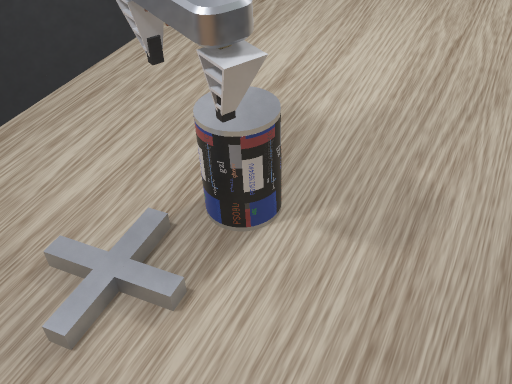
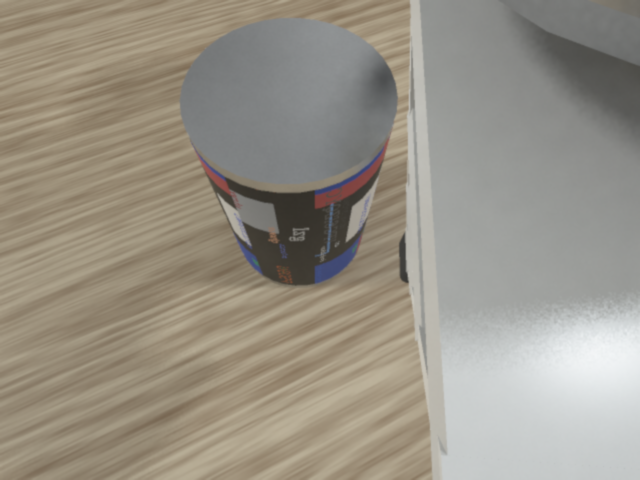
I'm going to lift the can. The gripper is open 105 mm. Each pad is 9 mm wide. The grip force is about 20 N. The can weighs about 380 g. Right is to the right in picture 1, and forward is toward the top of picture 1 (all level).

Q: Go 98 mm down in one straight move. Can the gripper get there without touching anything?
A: No
